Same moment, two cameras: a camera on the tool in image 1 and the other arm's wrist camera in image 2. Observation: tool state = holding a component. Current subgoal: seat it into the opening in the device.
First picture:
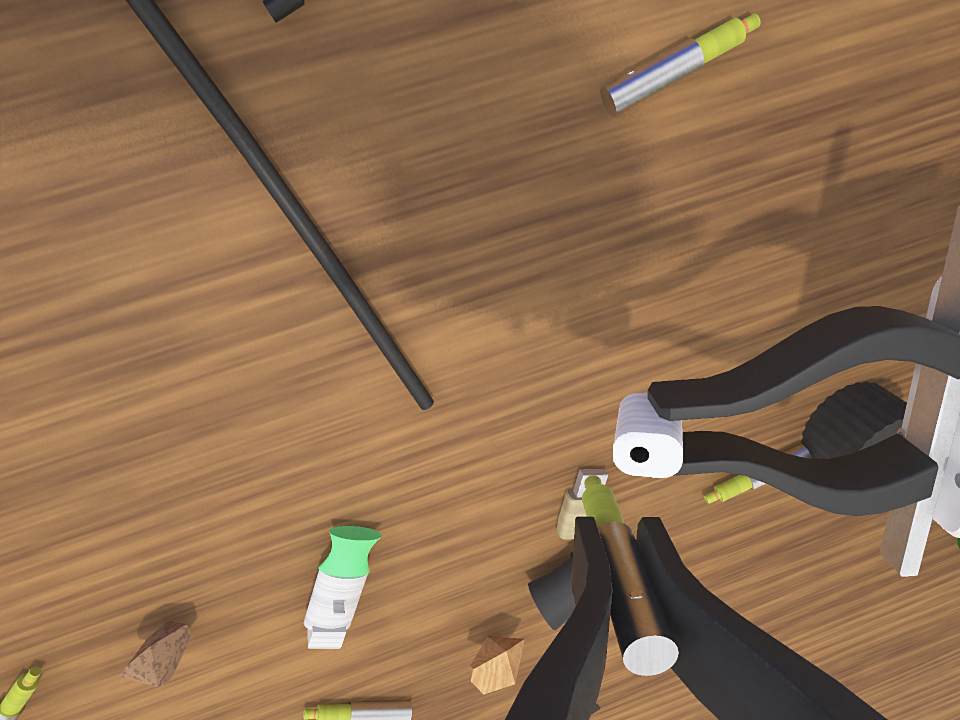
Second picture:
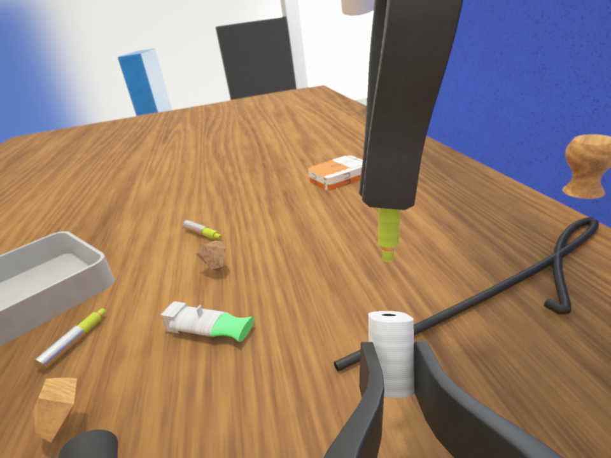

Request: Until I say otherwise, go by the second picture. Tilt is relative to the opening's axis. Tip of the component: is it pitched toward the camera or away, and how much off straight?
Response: Away, 17.1°

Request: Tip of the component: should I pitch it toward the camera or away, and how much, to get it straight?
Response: Toward, 17.1°

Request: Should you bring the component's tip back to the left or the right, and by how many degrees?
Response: The right, 2.2°

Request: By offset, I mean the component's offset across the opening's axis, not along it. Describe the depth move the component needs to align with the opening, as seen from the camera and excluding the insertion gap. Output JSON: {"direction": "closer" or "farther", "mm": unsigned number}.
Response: {"direction": "closer", "mm": 10.9}

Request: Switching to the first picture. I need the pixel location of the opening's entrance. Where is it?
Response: (639, 454)

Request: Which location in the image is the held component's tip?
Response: (592, 482)

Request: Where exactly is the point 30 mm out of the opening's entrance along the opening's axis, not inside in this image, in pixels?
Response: (634, 522)

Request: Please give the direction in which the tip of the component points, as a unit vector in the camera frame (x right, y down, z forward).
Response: [-0.03, -0.41, 0.91]

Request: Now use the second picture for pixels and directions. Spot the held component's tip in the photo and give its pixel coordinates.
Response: (387, 260)

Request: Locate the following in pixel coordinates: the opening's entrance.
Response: (388, 315)

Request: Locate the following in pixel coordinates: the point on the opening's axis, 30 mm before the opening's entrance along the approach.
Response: (387, 229)

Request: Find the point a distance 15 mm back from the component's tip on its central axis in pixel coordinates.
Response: (389, 221)

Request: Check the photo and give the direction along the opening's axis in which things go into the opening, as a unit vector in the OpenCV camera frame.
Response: [0.01, 1.00, -0.02]

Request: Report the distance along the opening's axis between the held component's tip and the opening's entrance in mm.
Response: 18.6 mm

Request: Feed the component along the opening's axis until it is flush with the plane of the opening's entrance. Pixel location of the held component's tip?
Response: (388, 309)

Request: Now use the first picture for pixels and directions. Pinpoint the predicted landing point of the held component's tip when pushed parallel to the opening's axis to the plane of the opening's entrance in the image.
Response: (599, 444)
